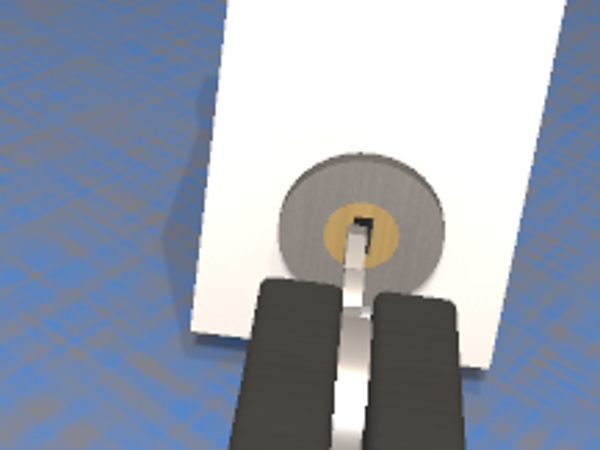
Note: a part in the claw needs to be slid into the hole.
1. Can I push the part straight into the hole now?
Not yet. Move the part 1 mm right and 7 mm away from the camera. Then guide it straight in.

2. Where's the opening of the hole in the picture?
x=361, y=235

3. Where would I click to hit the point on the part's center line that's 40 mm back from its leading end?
x=342, y=421

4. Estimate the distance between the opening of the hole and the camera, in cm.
19.6 cm

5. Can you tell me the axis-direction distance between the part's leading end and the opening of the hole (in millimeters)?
10 mm

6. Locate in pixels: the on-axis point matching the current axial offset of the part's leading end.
x=358, y=271

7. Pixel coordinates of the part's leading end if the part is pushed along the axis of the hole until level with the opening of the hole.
x=358, y=195

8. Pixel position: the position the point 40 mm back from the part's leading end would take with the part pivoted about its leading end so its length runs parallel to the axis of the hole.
x=342, y=421
